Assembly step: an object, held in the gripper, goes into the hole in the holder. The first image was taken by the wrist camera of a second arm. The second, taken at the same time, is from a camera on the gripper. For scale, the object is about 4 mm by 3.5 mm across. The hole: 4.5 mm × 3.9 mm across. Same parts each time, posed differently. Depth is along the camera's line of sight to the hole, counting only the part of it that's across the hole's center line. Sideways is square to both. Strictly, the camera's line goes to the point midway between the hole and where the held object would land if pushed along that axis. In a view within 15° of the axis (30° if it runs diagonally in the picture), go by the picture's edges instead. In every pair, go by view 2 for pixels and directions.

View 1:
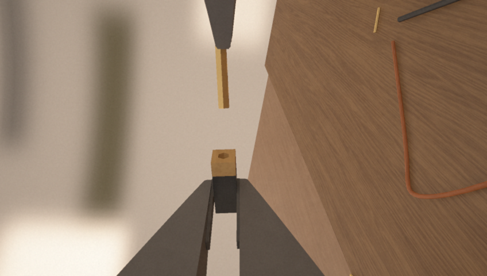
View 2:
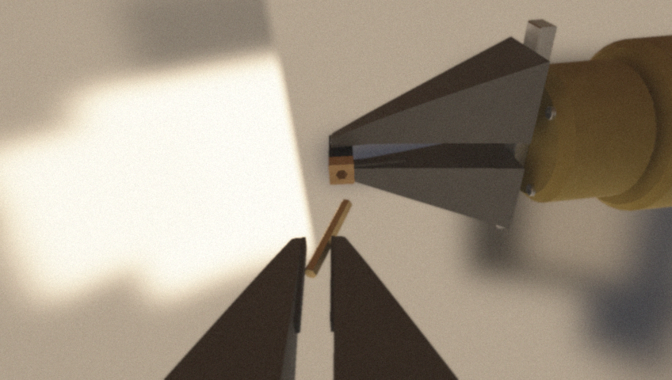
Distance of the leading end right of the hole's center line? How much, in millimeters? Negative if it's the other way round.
1.5
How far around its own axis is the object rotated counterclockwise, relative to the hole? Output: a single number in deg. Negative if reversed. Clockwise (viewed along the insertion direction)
-1
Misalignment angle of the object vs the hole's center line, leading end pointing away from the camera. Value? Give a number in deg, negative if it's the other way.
-1
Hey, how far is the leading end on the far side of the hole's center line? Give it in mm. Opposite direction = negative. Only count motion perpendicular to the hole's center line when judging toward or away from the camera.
-1.5
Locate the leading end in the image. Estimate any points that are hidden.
(346, 203)
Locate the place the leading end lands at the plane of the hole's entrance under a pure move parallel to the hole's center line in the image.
(345, 171)

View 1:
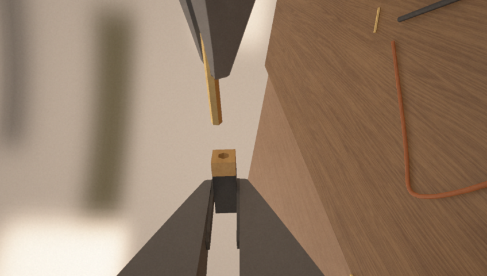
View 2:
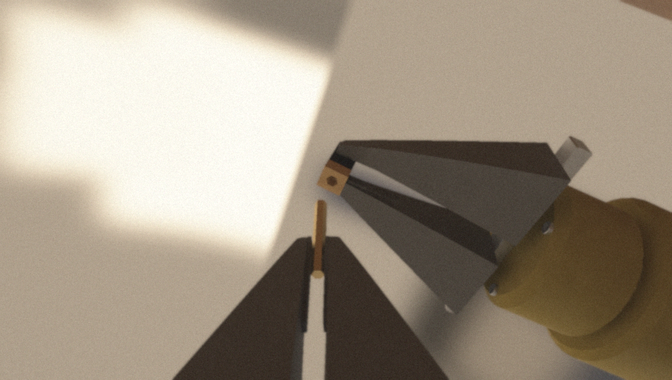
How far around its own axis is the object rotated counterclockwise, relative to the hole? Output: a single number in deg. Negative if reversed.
24
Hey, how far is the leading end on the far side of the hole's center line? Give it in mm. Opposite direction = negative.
1.4
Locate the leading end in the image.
(321, 203)
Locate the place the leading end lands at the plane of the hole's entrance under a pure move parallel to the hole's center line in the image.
(331, 184)

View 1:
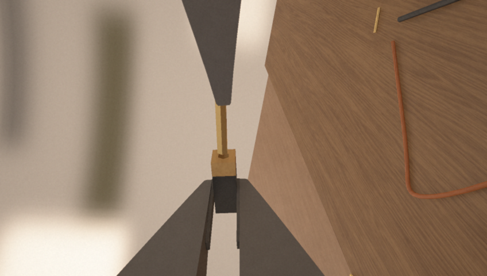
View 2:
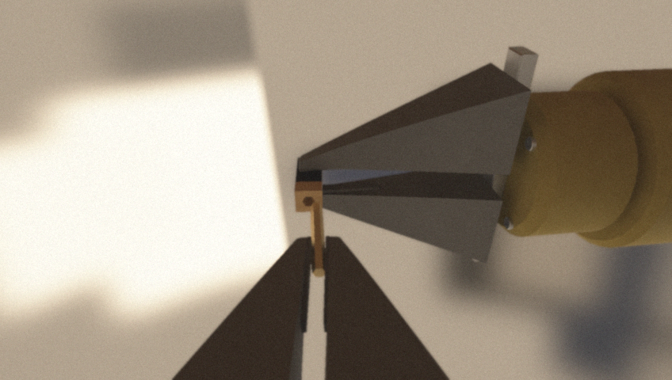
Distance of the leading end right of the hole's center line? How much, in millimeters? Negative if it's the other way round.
2.7
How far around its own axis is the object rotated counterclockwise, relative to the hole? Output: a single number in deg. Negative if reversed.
-1
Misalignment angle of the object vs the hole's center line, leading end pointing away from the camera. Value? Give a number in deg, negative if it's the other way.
2
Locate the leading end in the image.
(316, 206)
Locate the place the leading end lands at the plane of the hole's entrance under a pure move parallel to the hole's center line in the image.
(316, 201)

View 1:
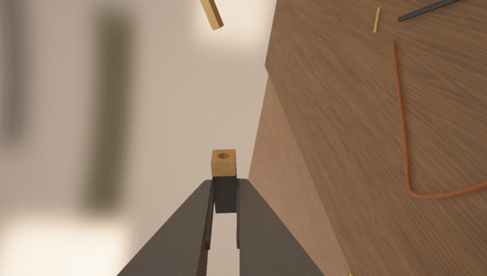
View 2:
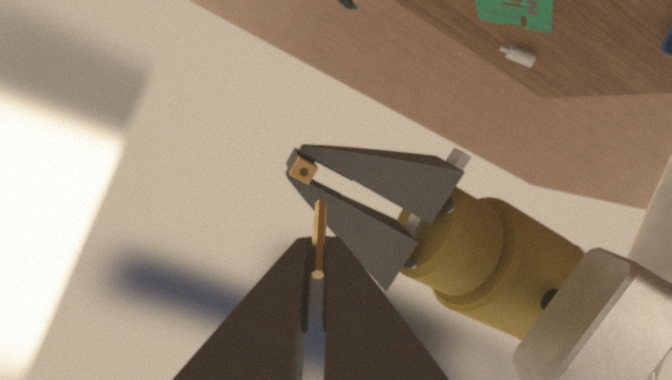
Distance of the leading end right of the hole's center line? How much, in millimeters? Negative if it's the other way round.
0.9
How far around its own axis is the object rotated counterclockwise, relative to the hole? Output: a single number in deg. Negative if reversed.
18
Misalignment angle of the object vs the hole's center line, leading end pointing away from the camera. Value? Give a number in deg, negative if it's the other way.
-12
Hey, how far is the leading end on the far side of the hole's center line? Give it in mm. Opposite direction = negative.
-0.7
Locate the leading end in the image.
(321, 203)
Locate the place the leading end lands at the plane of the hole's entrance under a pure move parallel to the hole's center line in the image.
(305, 169)

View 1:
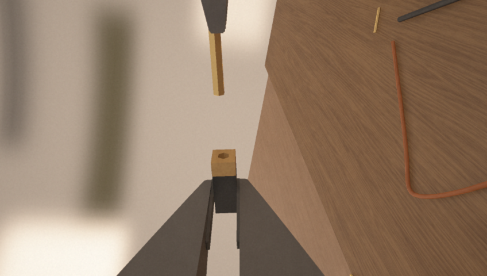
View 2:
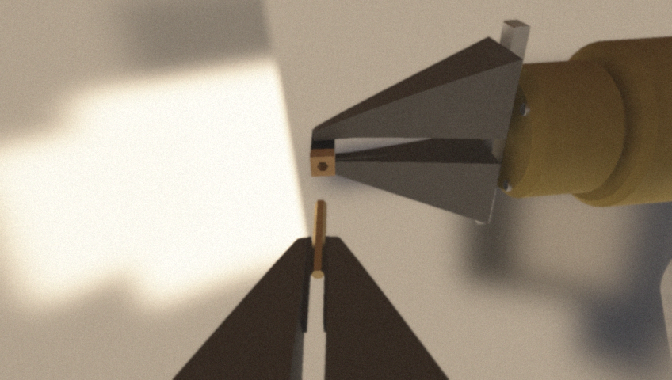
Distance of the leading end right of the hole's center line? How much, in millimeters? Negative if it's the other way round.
0.0
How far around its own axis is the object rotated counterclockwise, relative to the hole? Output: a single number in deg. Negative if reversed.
0
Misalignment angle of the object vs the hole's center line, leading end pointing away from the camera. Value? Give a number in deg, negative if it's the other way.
0
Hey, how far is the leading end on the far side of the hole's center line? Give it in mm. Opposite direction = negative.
0.0
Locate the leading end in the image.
(321, 203)
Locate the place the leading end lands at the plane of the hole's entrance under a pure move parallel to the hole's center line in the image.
(322, 166)
